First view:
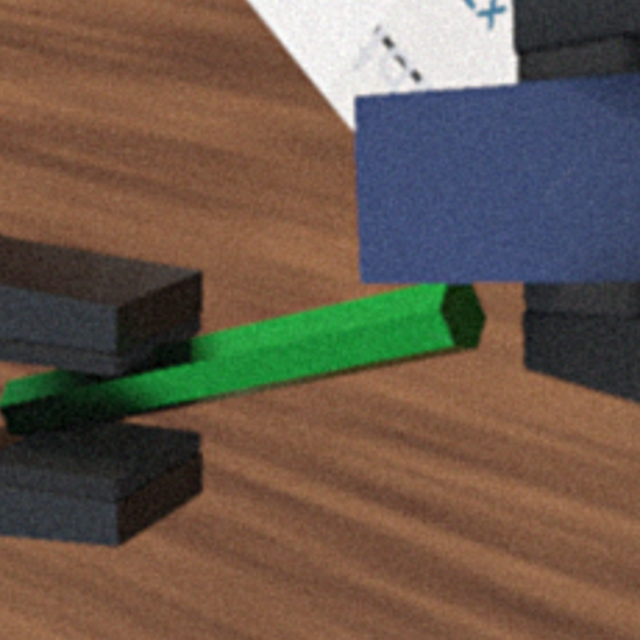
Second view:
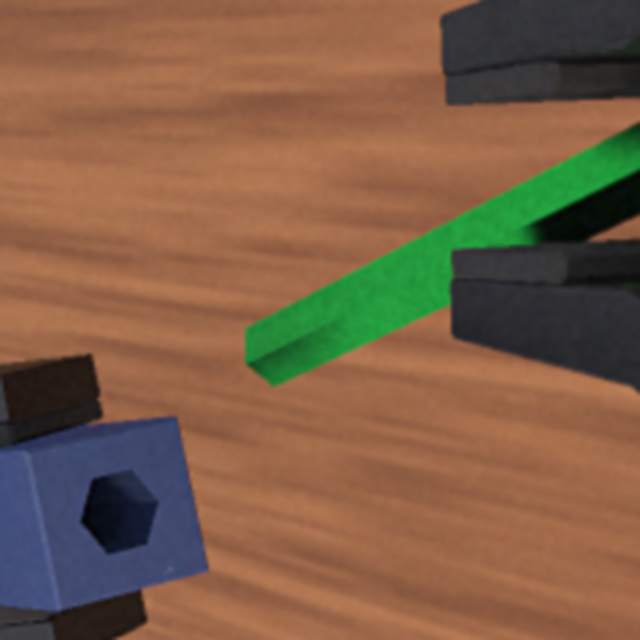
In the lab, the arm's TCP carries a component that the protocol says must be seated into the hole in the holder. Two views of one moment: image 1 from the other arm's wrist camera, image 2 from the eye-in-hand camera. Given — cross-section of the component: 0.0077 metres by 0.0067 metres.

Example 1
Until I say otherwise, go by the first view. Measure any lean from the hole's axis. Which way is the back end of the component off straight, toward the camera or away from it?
Away from the camera, by 9°.
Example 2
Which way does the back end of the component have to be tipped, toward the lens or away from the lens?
Toward the lens
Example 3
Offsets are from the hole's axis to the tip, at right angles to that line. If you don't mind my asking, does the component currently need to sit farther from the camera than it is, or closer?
closer
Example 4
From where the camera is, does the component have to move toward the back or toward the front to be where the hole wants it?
front
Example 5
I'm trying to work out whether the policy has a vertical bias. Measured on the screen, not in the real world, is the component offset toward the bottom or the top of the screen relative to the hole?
Bottom
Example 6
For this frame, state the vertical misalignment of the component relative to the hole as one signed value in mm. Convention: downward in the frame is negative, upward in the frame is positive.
-11.8 mm
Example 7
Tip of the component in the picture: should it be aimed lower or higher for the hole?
lower
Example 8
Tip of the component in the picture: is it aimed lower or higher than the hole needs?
higher
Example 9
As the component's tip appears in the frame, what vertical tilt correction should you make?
Tip tilted down
